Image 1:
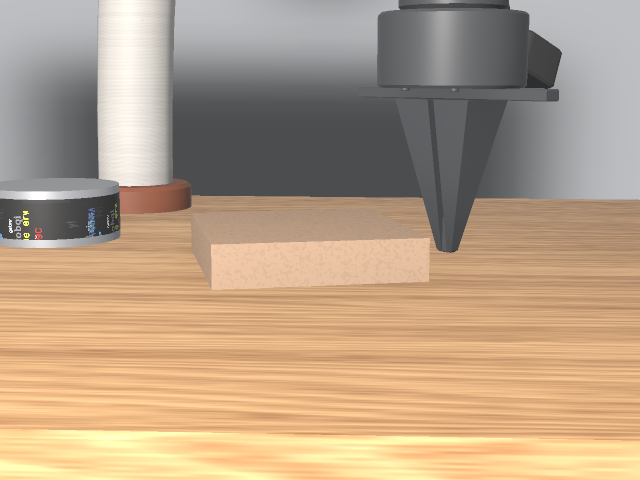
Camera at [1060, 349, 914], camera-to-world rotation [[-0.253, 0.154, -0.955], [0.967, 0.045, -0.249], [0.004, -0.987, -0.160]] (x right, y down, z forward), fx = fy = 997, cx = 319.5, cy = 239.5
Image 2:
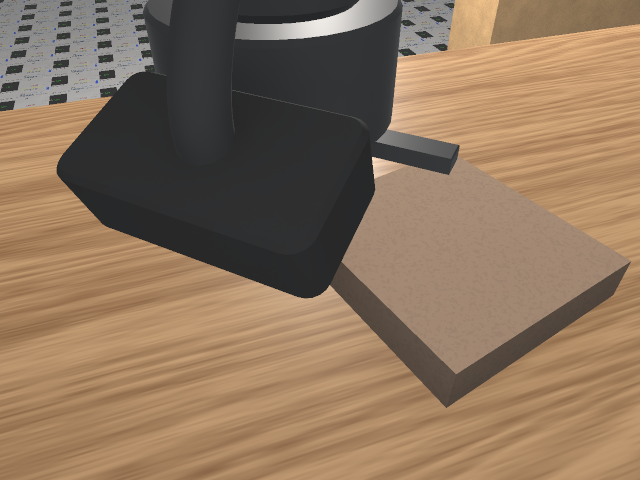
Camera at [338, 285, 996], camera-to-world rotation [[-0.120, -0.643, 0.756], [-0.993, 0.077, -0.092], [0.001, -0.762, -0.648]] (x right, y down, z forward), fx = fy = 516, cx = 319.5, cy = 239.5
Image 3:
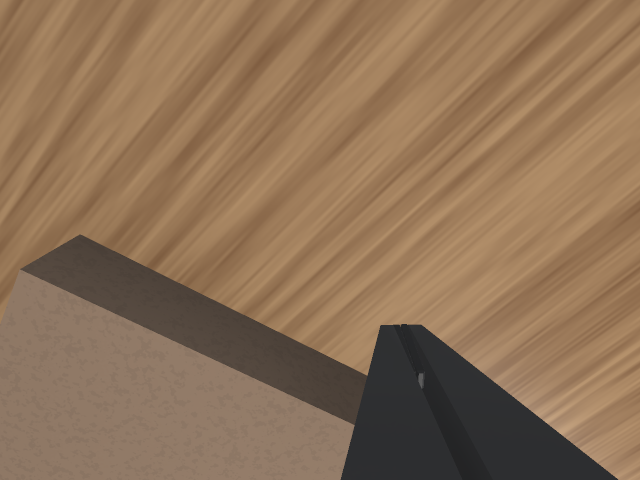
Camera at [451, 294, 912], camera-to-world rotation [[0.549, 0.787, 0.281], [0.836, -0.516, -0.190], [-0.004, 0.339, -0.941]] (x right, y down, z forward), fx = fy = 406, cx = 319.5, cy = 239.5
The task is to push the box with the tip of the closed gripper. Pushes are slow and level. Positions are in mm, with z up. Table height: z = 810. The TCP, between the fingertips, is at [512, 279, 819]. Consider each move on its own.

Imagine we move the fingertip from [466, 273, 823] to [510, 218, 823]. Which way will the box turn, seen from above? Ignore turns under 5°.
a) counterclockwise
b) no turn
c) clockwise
b

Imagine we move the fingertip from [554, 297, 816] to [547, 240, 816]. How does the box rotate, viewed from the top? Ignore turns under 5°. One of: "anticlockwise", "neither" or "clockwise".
clockwise

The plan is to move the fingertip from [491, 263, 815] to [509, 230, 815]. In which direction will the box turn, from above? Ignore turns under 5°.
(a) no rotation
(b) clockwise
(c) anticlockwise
a

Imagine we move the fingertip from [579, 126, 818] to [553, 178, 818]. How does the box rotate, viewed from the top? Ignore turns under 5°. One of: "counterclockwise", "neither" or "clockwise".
counterclockwise

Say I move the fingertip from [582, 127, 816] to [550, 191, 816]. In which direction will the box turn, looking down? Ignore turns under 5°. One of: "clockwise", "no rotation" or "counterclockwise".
counterclockwise

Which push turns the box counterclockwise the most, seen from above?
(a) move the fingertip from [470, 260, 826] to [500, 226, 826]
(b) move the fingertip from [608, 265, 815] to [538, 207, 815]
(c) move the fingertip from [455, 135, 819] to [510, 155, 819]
(c)

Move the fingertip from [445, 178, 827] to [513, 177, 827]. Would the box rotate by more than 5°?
Yes

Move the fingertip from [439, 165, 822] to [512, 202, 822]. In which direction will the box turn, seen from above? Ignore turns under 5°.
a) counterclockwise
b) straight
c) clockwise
c

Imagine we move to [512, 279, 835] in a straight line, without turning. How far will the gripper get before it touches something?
All the way
